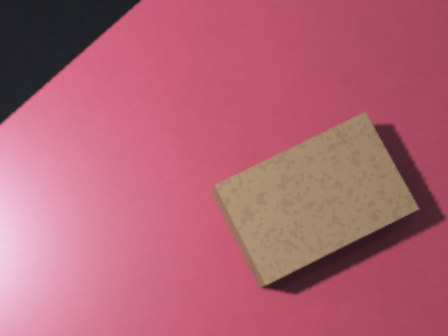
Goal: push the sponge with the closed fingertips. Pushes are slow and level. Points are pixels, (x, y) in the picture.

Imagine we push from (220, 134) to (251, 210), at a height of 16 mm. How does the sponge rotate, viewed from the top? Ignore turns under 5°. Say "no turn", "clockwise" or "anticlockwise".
anticlockwise
